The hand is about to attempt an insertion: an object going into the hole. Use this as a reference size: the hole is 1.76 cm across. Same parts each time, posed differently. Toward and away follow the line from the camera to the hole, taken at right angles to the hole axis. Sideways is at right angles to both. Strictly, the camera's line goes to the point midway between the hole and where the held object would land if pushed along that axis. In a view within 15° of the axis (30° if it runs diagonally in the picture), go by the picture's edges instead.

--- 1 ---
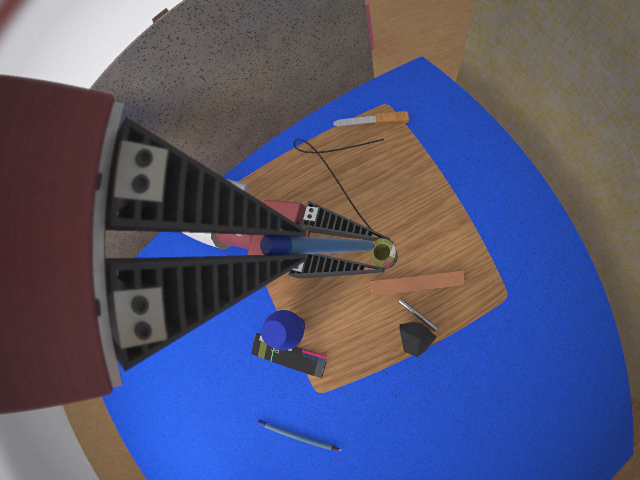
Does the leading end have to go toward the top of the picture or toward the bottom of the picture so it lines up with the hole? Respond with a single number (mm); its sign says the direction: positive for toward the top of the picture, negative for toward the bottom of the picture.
-4.1
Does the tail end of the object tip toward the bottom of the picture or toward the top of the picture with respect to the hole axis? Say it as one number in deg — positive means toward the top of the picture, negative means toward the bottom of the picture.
-11.5
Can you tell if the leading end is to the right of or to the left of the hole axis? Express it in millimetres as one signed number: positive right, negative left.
-4.5
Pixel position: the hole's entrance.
(381, 252)

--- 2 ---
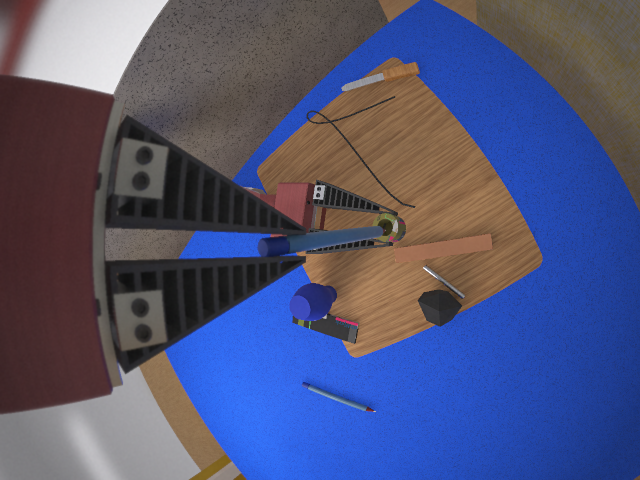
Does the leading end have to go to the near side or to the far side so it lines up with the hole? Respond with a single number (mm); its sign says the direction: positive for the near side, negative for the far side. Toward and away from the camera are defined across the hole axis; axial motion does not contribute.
-4.2
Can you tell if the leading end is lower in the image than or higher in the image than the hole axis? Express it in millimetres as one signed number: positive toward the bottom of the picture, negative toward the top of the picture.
2.9
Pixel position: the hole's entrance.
(384, 227)

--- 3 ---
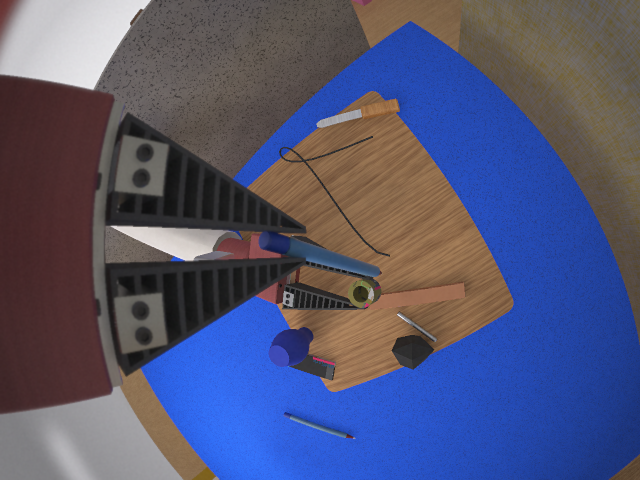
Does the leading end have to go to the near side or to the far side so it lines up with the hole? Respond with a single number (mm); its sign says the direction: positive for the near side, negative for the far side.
-30.3
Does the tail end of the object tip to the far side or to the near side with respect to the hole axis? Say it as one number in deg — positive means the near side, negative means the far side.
-0.7
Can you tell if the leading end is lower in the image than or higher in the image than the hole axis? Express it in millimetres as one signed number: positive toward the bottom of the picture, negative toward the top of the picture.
-12.2
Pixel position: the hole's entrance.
(360, 294)
